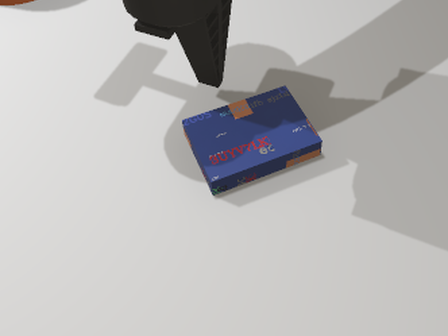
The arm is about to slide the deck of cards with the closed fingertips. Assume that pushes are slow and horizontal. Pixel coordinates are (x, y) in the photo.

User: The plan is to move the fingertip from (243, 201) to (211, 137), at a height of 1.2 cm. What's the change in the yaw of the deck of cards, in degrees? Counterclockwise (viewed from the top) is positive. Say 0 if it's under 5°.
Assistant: -43
